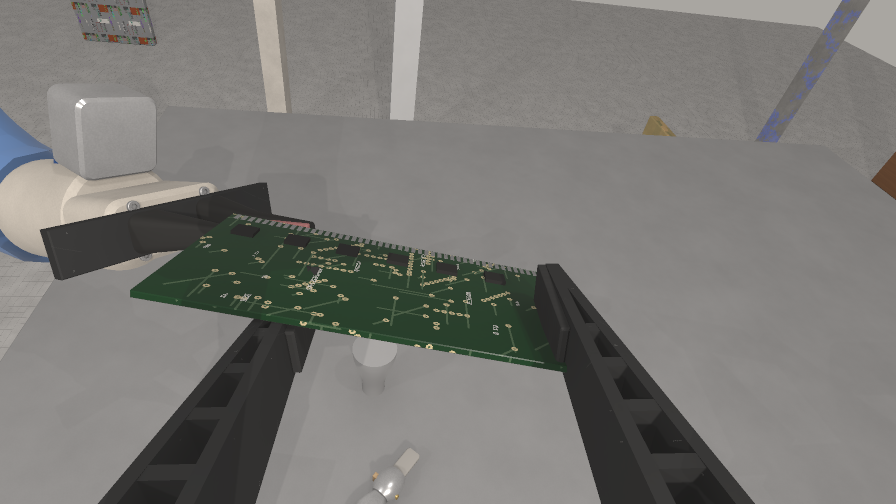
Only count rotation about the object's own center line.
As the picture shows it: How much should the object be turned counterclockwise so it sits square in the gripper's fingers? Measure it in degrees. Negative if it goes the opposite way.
12

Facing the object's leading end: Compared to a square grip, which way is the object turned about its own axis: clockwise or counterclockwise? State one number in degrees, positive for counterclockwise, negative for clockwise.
12

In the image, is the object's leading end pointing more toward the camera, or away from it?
Away

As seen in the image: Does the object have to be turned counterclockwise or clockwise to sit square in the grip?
Counterclockwise
